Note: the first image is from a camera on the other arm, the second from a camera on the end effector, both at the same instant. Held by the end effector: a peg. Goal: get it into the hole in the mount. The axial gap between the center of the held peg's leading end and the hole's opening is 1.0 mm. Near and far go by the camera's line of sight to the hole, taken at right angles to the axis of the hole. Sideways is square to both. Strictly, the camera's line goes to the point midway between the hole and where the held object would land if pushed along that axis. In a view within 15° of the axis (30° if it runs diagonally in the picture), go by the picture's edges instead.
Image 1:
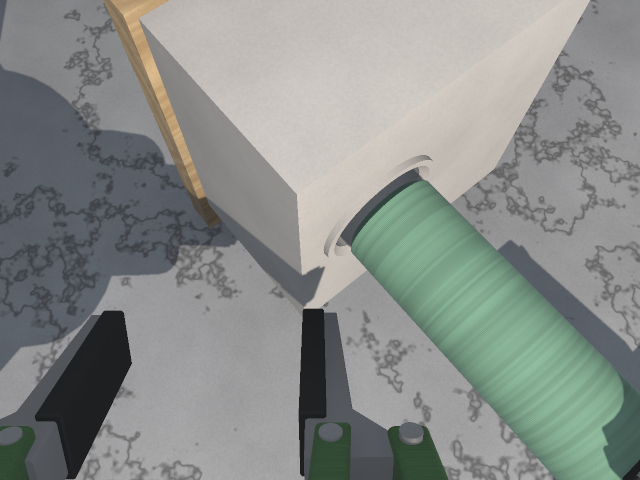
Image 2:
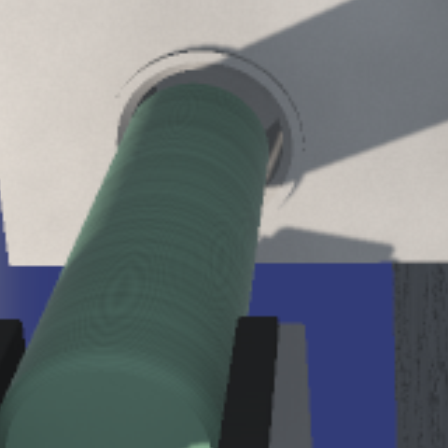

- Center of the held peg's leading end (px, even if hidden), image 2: x=197, y=148
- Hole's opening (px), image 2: x=204, y=146
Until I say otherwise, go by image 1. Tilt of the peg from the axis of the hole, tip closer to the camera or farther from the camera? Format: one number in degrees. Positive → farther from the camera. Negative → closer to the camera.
0
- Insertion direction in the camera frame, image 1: [-0.64, -0.72, 0.29]
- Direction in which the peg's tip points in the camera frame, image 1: [-0.64, -0.72, 0.29]
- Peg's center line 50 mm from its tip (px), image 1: x=517, y=352
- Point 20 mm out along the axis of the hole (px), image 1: x=431, y=264
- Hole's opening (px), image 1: x=382, y=212
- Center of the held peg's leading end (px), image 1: x=385, y=213
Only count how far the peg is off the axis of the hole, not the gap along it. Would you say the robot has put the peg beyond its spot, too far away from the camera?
No
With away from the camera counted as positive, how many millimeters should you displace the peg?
1 mm
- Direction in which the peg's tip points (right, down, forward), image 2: [-0.01, -0.39, 0.92]
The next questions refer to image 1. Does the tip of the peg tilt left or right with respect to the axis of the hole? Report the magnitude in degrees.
0°
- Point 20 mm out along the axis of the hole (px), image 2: x=193, y=185
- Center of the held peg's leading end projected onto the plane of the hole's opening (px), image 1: x=383, y=210
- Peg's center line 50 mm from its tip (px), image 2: x=165, y=262
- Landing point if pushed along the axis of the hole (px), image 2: x=198, y=146
